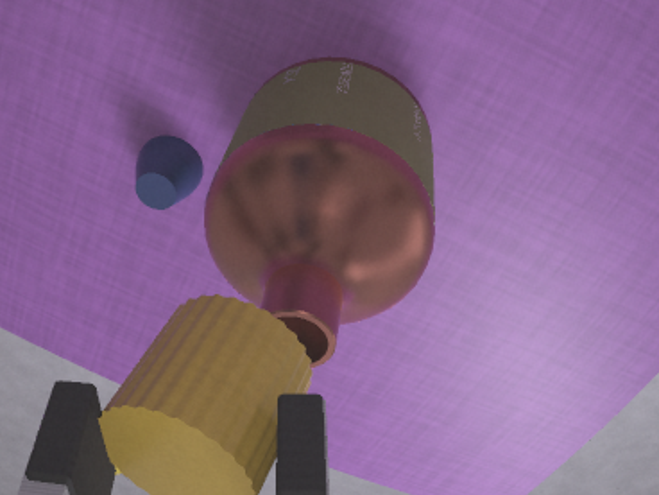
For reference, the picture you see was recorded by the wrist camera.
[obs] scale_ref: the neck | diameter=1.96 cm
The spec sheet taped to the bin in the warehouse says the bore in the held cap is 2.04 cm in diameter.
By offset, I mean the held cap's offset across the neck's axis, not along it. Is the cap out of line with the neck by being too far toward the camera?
Yes

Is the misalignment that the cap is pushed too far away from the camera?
No

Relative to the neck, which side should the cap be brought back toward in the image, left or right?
Right

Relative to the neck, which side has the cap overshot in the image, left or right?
Left

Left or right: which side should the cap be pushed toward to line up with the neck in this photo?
right

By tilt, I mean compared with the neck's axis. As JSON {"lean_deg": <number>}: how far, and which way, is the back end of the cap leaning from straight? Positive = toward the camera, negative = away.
{"lean_deg": -3}

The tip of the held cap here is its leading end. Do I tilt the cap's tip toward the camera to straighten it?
No.

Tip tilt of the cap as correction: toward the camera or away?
As correction, the tip should be tilted 3° away from the camera.

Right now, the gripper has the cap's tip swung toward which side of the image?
Right

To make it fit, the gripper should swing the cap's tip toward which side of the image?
Left
